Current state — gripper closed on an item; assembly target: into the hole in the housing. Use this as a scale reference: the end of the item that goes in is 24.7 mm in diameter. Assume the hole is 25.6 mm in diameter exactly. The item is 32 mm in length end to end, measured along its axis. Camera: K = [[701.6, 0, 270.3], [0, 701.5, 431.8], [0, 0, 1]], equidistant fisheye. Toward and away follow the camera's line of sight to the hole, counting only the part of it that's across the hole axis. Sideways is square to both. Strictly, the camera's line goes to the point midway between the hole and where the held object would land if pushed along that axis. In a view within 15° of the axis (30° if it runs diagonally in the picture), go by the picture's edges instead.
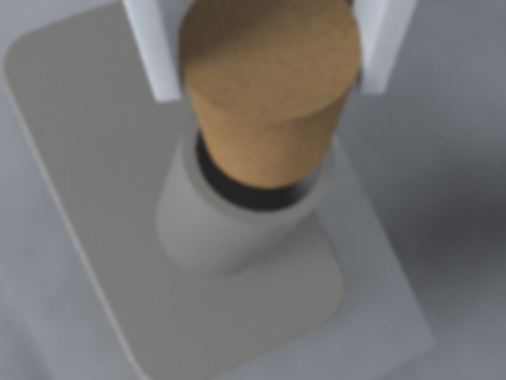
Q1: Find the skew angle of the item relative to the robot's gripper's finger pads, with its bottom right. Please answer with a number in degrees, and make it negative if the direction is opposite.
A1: 0
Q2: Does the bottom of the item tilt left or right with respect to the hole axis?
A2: right
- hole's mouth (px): [260, 151]
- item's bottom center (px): [268, 129]
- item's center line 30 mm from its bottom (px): [269, 47]
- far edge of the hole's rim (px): [290, 105]
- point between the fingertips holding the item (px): [268, 58]
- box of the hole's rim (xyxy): [195, 94, 321, 212]
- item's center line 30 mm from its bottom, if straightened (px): [319, 52]
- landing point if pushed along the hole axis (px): [255, 149]
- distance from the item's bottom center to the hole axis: 1.1 mm
